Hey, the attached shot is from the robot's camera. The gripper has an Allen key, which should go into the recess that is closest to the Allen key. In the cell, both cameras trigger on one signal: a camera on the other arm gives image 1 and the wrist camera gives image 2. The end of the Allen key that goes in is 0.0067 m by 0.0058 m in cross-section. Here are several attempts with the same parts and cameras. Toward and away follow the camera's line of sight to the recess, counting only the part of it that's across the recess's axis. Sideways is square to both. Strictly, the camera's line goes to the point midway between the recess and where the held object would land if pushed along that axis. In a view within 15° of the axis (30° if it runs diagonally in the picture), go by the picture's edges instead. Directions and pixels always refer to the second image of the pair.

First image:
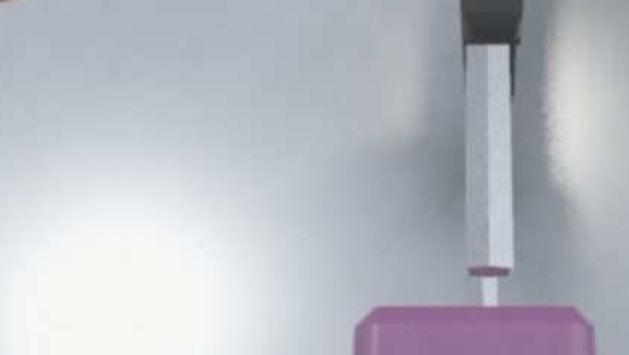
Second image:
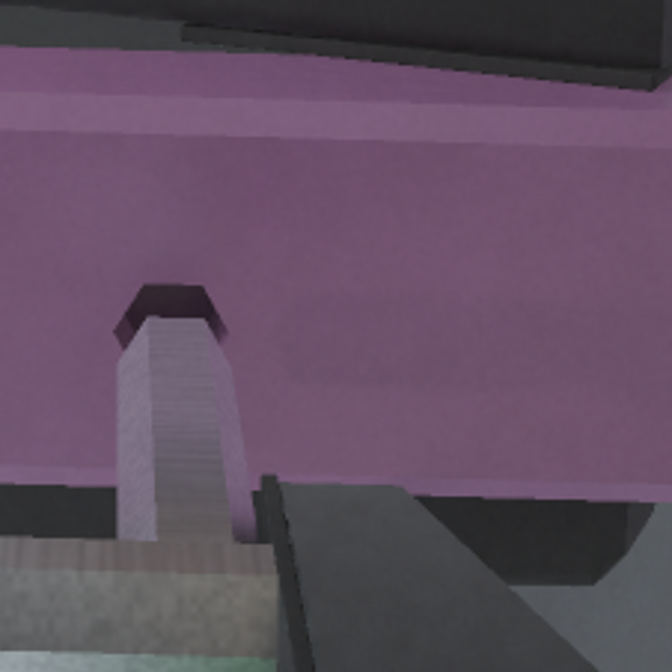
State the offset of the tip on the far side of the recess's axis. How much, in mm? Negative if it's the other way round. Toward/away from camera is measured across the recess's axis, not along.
0

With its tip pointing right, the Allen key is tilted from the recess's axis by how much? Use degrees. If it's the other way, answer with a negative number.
0

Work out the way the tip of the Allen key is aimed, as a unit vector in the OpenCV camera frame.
[0.01, -0.17, 0.98]

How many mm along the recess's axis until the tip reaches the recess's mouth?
6 mm

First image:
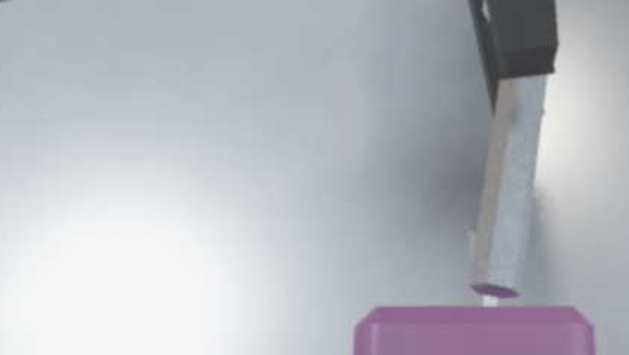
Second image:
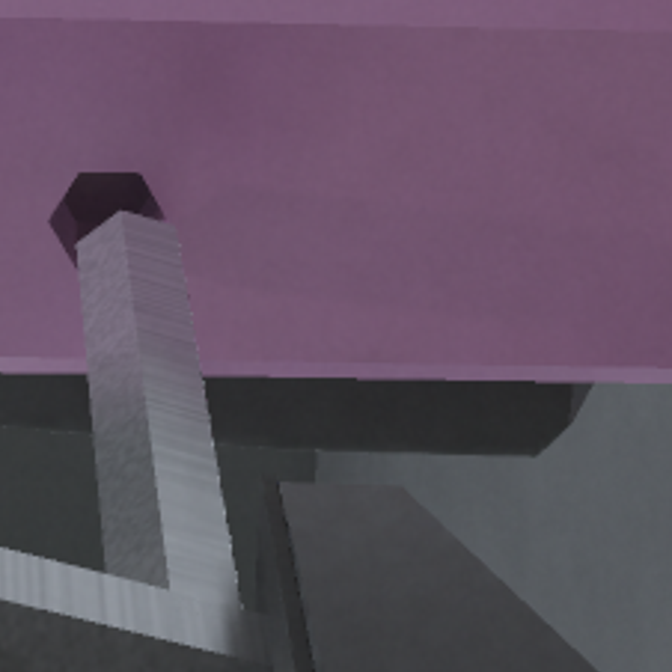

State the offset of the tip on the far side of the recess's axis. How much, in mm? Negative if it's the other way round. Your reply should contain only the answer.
1

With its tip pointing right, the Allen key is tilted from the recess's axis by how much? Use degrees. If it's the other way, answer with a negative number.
-1

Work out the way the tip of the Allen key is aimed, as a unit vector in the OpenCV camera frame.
[-0.06, -0.43, 0.90]

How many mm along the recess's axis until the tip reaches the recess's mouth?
4 mm

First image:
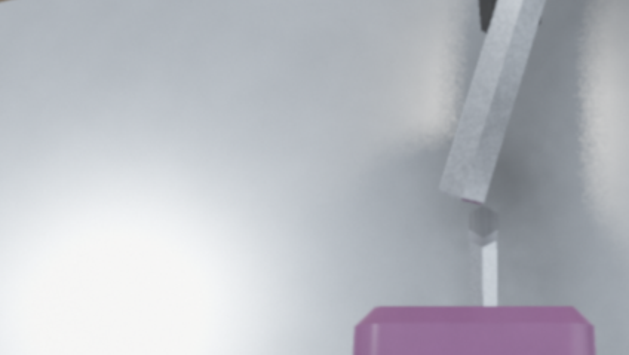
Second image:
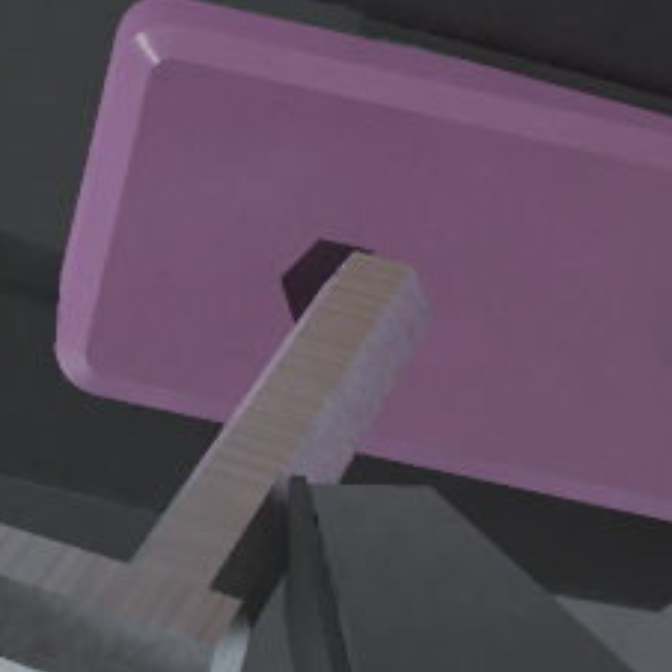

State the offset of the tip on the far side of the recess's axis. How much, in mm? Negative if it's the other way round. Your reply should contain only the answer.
-3

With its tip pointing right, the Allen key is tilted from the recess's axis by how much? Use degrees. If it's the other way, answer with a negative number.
26

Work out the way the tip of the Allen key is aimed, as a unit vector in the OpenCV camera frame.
[0.39, -0.34, 0.86]

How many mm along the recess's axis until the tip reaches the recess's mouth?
15 mm

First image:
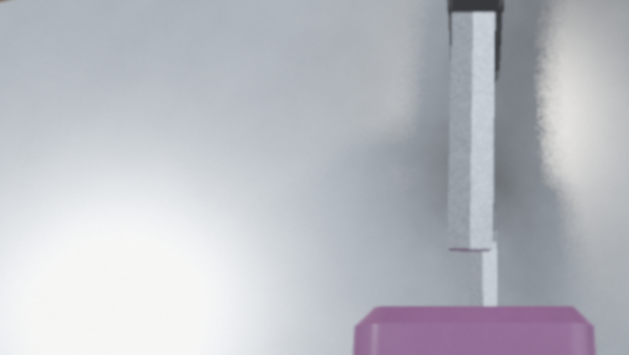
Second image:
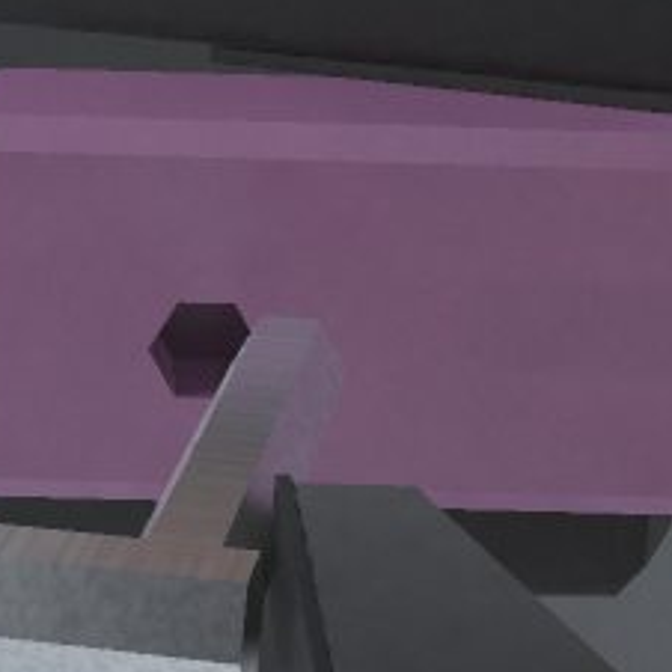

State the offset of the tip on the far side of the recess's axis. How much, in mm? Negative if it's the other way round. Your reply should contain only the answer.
-1

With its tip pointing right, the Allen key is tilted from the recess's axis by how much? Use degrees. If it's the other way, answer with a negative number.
12

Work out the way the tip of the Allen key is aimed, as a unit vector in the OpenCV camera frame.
[0.22, -0.18, 0.96]

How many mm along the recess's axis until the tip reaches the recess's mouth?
9 mm

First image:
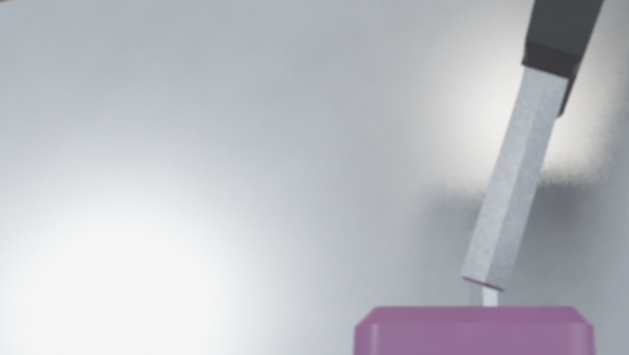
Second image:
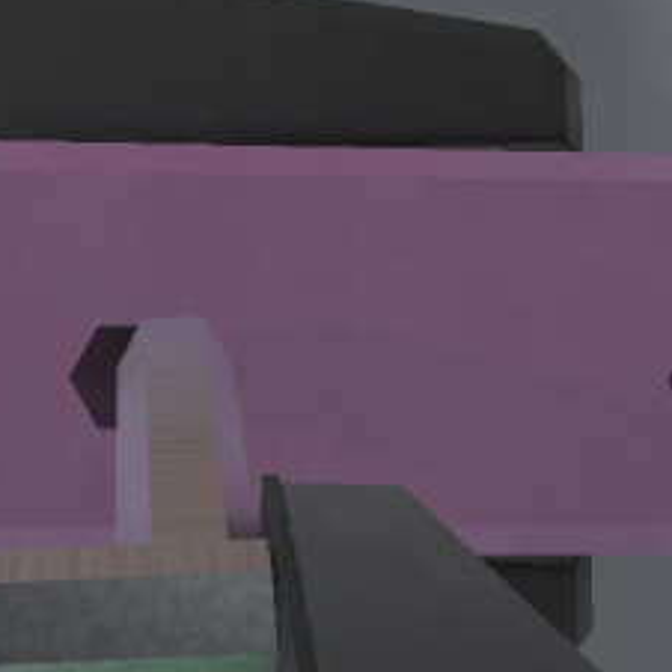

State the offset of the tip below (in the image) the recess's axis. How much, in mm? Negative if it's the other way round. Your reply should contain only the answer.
-1

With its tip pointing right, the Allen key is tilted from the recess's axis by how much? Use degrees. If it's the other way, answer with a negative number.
7

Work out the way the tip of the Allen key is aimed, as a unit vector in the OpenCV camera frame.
[0.01, -0.17, 0.98]

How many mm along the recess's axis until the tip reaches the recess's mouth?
5 mm
